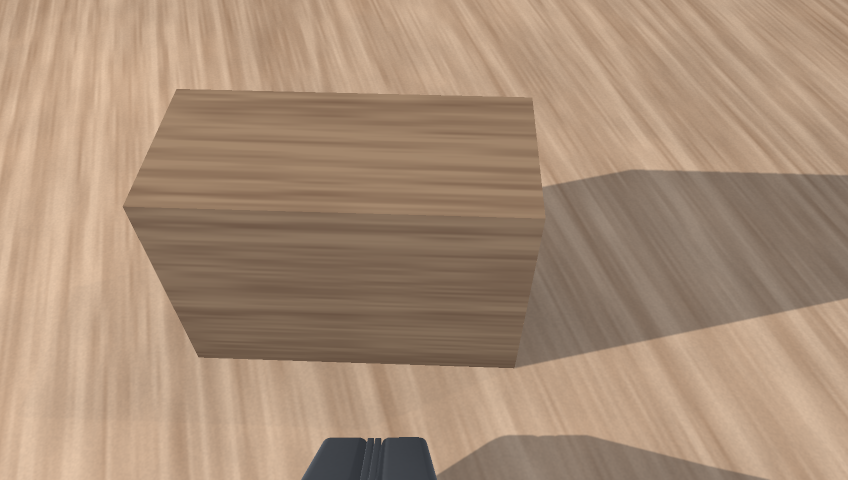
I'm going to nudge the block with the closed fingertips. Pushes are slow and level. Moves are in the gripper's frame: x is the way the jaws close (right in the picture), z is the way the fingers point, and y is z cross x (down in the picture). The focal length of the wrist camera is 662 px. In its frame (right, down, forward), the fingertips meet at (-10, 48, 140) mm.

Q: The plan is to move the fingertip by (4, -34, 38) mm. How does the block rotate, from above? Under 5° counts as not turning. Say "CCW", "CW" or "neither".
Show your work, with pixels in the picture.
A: The push goes from (375, 468) to (400, 277).
In the picture, it goes mostly up.
The center of mass is at (354, 236). Projected to the push's height, it's at (359, 274).
The push's line passes right of the center of mass.
Pushing up, right of the center of mass, turns it counterclockwise.
Answer: CCW

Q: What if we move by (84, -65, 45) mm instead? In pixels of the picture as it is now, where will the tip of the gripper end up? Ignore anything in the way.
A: (700, 154)

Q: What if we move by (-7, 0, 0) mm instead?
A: (343, 469)
